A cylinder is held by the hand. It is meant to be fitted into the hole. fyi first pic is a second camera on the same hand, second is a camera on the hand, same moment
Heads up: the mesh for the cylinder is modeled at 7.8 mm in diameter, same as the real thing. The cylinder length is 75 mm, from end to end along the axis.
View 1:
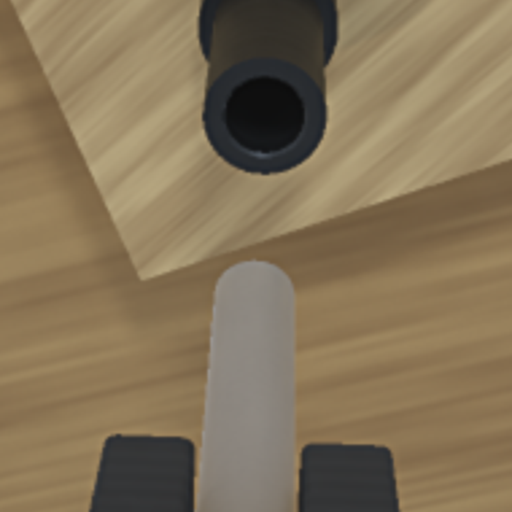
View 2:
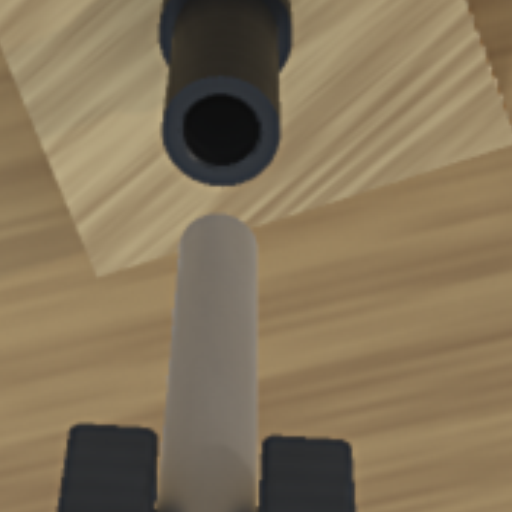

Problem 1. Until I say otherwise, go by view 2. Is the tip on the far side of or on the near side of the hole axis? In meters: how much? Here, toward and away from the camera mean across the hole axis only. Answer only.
Near side, 0.0042 m
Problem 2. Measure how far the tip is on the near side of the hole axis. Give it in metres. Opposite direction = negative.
0.0042
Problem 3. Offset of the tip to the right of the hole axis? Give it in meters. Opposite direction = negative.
0.0003
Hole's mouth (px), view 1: (264, 117)
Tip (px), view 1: (254, 296)
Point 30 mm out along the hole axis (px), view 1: (260, 235)
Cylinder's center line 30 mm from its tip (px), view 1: (247, 473)
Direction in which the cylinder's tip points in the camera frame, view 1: [0.03, -0.53, 0.84]
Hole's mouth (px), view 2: (221, 131)
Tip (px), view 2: (218, 249)
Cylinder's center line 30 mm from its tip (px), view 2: (210, 436)
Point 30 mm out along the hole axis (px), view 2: (214, 262)
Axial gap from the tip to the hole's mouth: 0.0349 m
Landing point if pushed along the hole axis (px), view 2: (224, 99)
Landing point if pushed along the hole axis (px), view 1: (260, 151)
